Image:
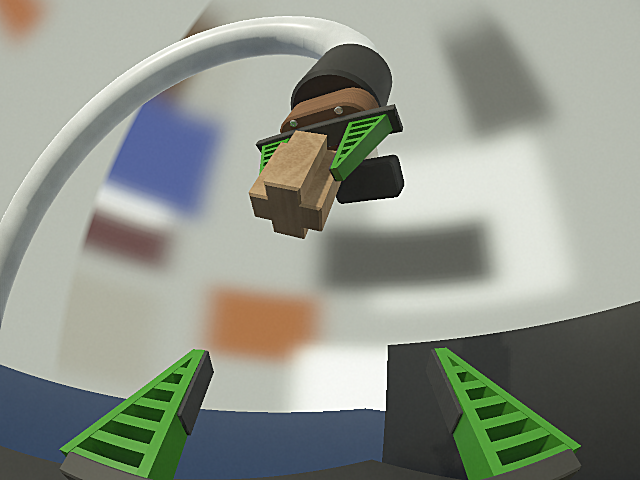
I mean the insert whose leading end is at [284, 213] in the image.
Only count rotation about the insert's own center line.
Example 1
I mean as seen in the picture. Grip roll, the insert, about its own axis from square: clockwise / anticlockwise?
Clockwise
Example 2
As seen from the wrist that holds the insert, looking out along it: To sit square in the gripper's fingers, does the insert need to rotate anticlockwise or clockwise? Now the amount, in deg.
Clockwise, 26°
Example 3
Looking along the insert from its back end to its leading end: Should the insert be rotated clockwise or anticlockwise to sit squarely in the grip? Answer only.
Clockwise
